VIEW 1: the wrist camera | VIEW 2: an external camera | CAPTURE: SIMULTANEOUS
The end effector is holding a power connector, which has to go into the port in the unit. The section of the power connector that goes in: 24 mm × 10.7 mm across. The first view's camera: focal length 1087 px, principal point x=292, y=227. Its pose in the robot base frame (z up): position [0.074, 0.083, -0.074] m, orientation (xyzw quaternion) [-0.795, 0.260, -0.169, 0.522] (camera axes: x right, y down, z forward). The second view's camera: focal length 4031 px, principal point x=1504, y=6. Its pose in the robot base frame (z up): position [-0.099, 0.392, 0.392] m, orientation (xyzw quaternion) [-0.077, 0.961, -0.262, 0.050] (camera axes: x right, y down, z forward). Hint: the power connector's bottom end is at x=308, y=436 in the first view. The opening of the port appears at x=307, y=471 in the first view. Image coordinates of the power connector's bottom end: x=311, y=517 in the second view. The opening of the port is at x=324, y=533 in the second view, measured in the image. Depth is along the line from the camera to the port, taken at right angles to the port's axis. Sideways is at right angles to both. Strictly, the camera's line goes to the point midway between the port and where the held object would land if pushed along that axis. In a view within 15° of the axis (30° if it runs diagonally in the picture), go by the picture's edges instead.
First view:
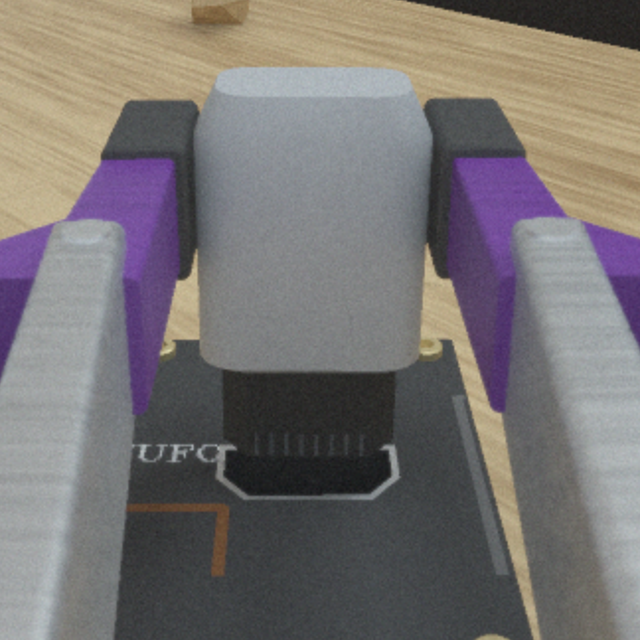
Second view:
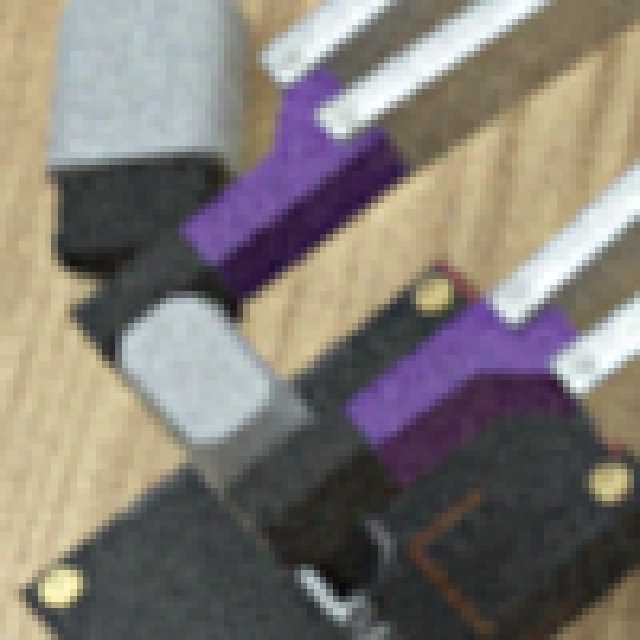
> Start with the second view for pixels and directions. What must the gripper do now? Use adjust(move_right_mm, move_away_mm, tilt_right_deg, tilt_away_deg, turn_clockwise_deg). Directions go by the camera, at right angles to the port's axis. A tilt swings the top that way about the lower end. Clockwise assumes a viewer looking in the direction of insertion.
adjust(0.0, 0.0, 0, -1, 0)
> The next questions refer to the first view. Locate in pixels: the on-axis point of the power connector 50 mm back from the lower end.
x=313, y=97
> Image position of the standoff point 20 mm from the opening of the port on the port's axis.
x=308, y=351
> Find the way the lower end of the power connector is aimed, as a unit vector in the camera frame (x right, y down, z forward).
[-0.01, 0.92, 0.40]
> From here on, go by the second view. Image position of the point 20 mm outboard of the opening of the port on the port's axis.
x=283, y=480
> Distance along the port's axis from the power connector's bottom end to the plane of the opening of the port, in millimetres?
6.1 mm
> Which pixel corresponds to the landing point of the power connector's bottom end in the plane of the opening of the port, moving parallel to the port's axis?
x=324, y=533
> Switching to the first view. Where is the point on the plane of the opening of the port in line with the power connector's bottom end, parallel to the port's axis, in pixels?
x=308, y=471
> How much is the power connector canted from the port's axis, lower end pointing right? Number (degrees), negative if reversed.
-0.6
